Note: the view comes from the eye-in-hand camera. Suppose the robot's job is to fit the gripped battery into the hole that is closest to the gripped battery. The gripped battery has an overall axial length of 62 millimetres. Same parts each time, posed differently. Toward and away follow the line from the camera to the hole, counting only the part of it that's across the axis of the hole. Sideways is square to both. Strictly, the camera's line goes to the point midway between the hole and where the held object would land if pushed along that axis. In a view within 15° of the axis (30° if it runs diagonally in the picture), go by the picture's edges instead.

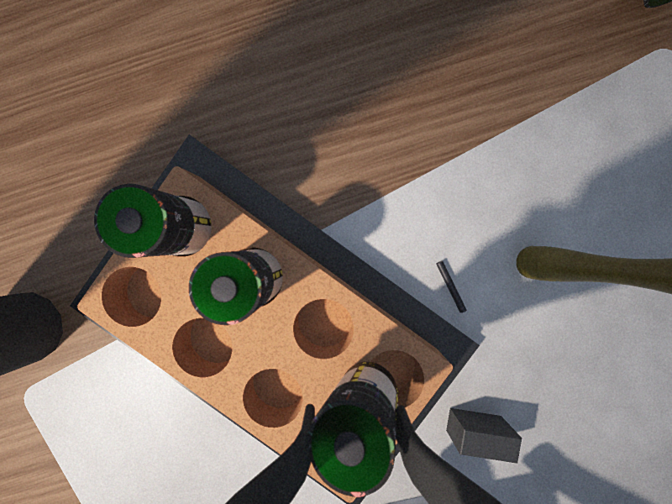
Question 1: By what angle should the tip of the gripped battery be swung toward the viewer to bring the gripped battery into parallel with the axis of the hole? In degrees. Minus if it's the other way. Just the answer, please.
13
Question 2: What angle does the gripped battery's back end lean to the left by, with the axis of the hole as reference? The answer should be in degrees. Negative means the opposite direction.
9
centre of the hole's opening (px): [393, 380]
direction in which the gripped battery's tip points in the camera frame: [0.23, 0.13, 0.96]

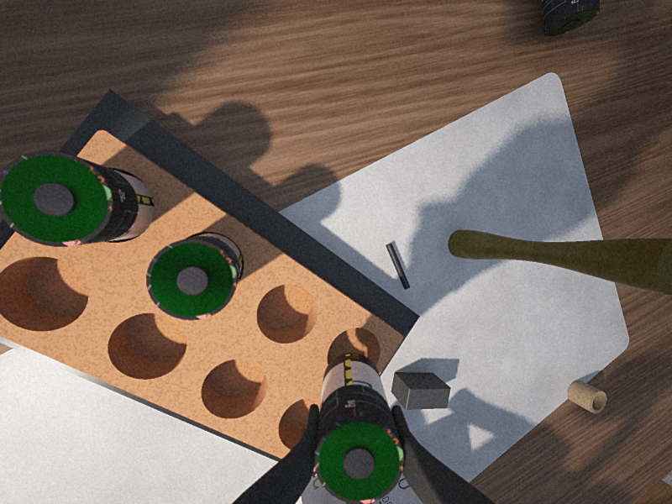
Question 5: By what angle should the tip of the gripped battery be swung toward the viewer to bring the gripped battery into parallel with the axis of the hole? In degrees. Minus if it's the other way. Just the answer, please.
13
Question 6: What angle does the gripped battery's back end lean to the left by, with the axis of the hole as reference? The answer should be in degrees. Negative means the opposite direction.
12
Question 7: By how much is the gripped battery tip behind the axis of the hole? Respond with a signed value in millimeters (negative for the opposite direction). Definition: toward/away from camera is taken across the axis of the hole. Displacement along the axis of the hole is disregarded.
2.2
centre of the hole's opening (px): [354, 354]
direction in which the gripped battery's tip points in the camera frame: [0.01, -0.03, 1.00]

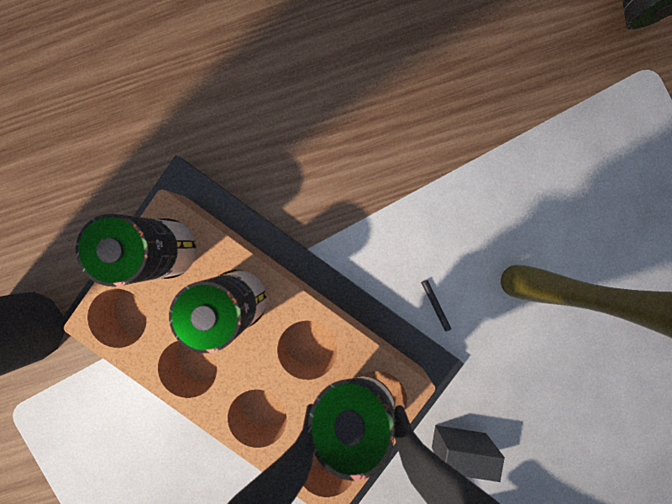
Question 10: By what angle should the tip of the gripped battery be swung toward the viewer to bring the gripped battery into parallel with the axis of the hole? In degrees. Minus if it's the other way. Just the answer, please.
26
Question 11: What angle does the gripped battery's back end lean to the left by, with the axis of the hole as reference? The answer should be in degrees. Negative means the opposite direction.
6
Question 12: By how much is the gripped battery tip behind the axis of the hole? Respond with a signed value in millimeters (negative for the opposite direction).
-1.6
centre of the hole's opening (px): [377, 400]
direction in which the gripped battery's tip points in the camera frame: [0.20, 0.38, 0.90]

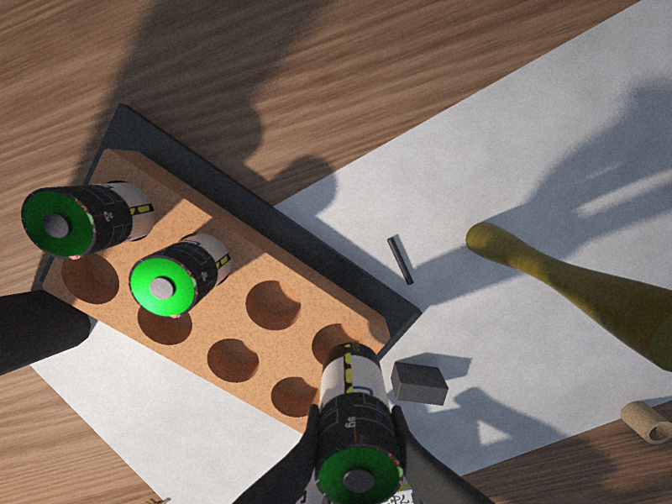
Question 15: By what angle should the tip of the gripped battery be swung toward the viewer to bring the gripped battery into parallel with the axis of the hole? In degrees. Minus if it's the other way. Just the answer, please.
0
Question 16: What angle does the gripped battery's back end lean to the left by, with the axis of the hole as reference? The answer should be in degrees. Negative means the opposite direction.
0
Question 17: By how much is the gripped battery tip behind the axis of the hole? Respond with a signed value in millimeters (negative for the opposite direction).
-5.4
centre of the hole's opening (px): [338, 347]
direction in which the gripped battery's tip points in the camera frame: [0.01, -0.28, 0.96]

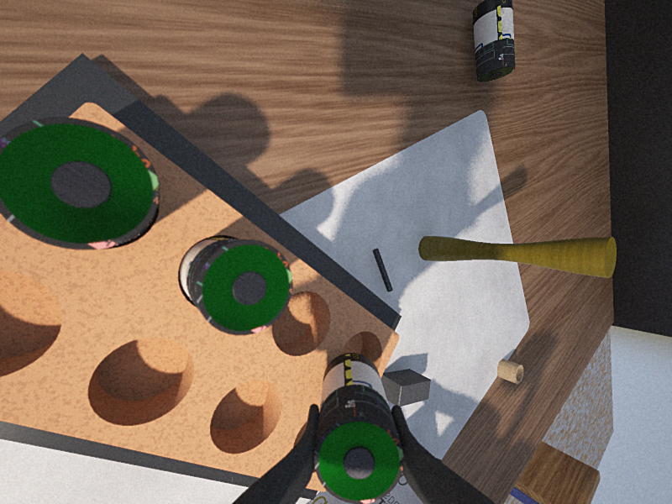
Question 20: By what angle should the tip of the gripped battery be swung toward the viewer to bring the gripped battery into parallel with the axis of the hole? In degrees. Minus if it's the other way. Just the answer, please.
30
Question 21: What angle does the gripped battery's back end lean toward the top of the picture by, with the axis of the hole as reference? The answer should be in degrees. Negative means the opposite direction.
-19
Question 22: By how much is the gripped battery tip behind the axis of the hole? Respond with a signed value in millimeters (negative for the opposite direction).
-8.8
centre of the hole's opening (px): [361, 359]
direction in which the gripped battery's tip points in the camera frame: [0.01, -0.03, 1.00]

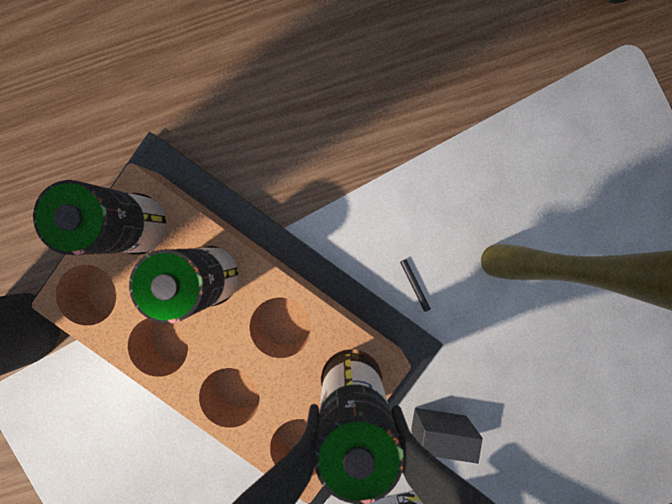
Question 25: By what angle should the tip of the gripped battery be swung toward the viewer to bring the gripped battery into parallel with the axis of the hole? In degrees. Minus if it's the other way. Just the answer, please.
0
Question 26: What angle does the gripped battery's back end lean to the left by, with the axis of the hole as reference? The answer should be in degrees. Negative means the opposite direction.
0
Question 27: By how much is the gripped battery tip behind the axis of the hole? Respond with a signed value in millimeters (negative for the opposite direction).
0.0
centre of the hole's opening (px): [351, 379]
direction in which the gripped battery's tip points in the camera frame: [0.01, -0.03, 1.00]

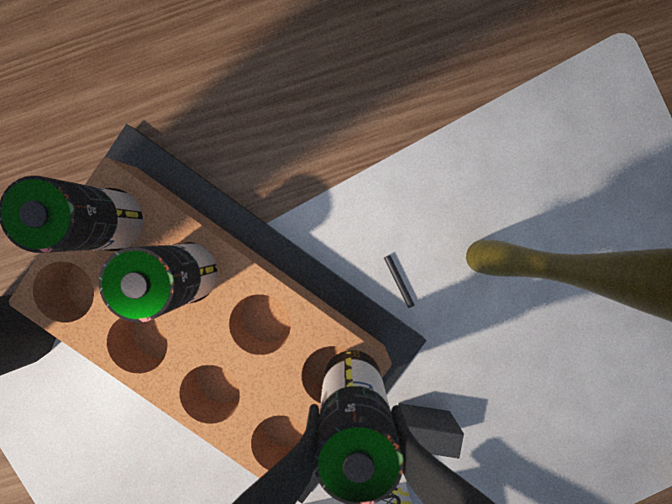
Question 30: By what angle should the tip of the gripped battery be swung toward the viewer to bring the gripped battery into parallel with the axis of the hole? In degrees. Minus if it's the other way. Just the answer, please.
-2
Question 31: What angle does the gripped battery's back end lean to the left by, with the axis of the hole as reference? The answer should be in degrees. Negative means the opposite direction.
1
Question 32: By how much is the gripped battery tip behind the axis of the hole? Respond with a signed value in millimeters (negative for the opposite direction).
0.5
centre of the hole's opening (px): [332, 376]
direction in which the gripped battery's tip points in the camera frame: [0.02, -0.09, 1.00]

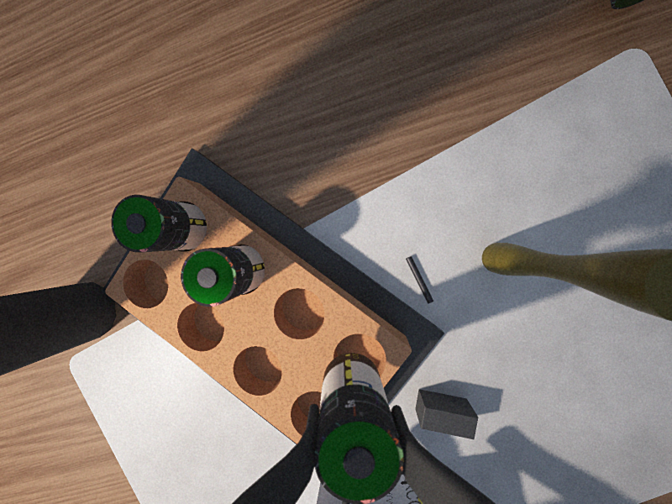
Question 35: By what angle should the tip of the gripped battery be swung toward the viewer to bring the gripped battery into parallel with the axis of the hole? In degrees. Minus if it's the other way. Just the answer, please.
1
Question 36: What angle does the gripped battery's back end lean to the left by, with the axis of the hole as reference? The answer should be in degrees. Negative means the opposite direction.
-5
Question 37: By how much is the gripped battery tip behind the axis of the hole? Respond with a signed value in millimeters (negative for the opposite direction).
0.3
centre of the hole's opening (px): [359, 359]
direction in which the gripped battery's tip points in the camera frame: [0.01, -0.03, 1.00]
